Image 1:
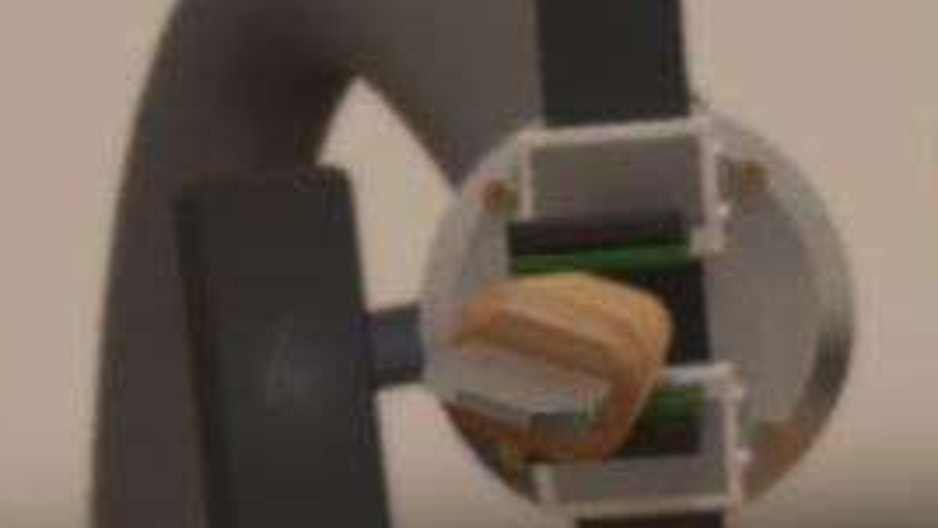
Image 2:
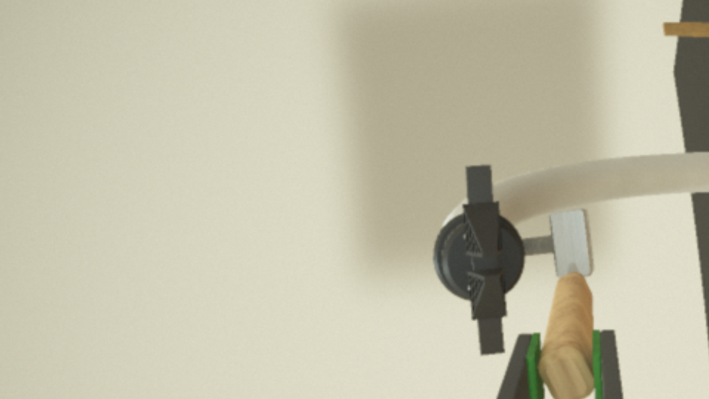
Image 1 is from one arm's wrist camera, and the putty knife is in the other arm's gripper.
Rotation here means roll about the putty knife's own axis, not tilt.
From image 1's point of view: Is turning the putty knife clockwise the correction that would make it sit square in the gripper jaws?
no
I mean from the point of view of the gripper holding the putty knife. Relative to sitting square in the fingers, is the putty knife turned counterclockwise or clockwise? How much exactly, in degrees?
22° counterclockwise
